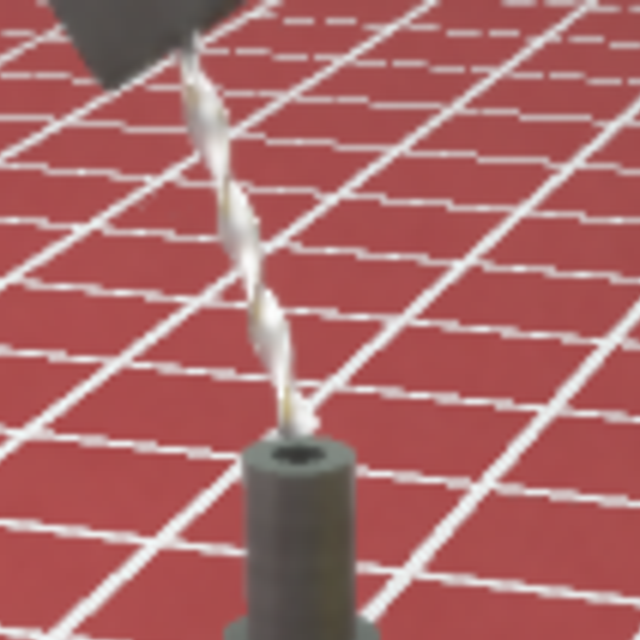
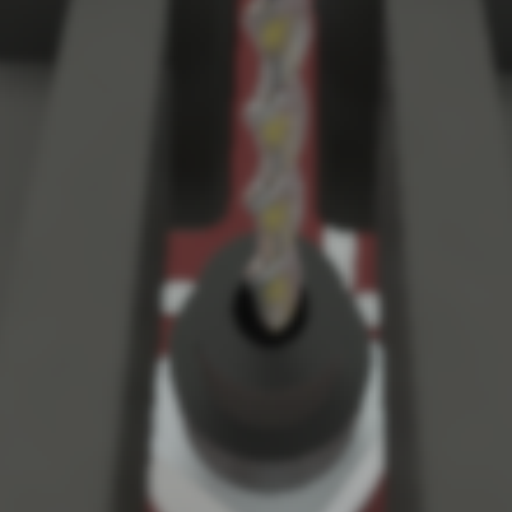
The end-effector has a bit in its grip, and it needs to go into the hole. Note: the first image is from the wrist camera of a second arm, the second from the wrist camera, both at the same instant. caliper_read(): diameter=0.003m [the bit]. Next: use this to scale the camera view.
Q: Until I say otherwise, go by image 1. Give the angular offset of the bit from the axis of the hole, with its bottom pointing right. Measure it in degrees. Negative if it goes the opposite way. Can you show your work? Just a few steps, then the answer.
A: Bottom at (299, 433)
20 mm back along its center line: (219, 164)
If it were straight, that would be at (295, 157)
The difference has a component of 76.8 px left
At about 13.6 px/mm, that's 76.8 / 13.6 = 5.6 mm
Its rear end leans asin(5.6 / 20) = 16° that way, so its bottom points right
Answer: 16
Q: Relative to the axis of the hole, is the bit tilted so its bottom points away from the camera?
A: no
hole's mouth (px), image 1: (298, 454)
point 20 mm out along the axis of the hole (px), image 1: (294, 180)
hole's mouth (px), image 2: (270, 308)
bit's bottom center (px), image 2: (270, 304)
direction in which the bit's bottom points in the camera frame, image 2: [-0.01, 0.66, 0.75]
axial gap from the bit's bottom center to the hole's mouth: 1.6 mm
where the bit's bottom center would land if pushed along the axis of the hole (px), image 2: (270, 309)
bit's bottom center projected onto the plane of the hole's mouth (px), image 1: (299, 454)
